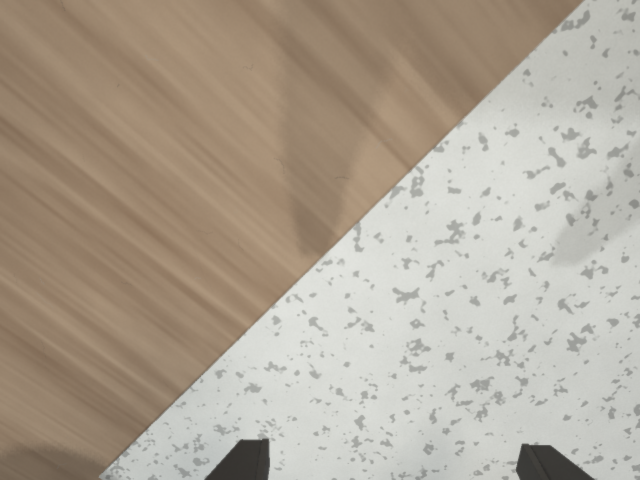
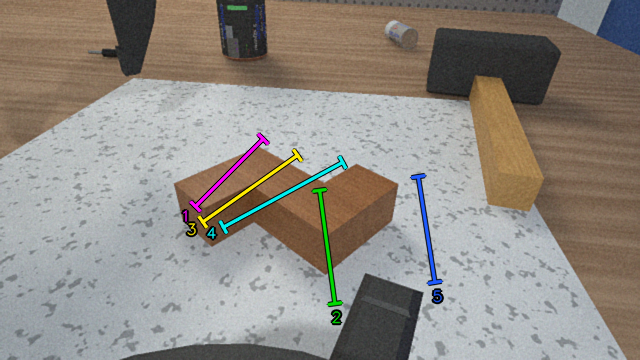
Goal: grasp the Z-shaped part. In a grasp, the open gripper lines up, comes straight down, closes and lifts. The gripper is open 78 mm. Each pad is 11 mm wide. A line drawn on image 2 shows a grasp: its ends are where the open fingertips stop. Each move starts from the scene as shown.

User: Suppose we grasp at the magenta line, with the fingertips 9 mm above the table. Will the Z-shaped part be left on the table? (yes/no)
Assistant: yes

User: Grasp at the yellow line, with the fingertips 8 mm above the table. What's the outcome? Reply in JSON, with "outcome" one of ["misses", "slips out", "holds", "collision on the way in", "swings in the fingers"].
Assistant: {"outcome": "collision on the way in"}

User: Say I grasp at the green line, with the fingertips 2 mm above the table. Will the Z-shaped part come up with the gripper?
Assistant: Yes

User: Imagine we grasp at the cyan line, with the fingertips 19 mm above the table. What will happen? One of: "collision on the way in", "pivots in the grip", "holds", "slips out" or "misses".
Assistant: holds
